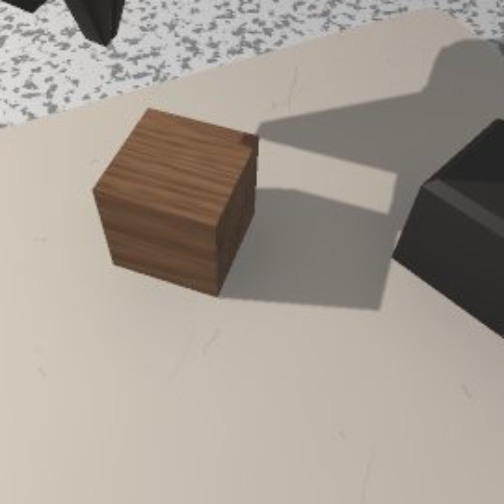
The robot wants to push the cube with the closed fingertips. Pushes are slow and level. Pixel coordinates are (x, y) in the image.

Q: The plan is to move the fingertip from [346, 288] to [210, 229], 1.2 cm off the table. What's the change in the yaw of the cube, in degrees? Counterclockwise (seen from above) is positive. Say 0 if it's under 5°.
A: 0
